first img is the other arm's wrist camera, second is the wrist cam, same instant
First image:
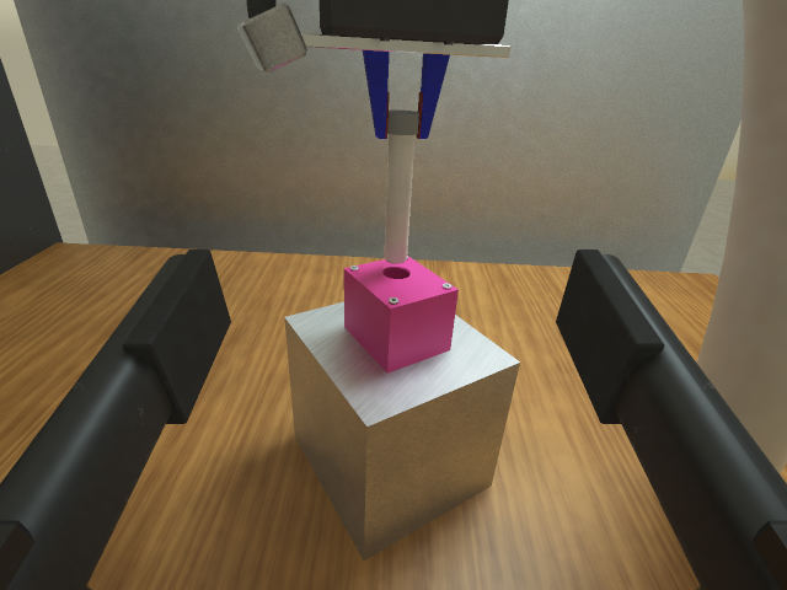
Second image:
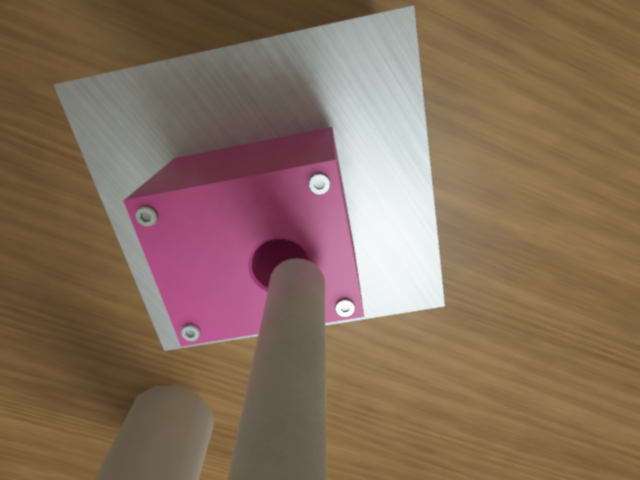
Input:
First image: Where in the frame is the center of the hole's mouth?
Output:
(396, 272)
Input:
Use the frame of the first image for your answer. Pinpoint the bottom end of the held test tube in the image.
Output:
(395, 259)
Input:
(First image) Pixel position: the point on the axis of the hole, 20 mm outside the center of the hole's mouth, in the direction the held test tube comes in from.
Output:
(398, 245)
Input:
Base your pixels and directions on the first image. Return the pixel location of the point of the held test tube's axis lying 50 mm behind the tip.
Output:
(399, 187)
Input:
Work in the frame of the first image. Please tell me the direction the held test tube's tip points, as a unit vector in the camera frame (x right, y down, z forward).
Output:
[-0.04, 0.87, 0.48]
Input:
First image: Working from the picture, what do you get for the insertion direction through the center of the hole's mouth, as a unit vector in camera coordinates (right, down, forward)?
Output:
[-0.05, 0.87, 0.49]
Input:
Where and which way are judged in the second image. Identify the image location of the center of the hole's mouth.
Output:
(280, 266)
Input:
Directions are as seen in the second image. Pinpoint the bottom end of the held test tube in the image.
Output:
(297, 281)
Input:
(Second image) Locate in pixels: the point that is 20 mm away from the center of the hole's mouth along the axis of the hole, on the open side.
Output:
(273, 302)
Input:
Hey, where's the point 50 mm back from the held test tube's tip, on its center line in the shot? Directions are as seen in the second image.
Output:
(284, 412)
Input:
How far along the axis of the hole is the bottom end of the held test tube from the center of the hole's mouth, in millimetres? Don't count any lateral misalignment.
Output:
7.2 mm
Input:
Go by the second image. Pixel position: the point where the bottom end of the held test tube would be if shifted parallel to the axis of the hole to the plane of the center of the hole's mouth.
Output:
(299, 269)
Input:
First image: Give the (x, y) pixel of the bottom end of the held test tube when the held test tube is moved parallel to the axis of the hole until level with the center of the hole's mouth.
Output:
(395, 269)
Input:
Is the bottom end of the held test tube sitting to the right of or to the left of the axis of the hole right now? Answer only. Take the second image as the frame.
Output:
right
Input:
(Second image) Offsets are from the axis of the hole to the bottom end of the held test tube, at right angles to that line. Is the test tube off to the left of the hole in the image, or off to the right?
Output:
It's off to the right.
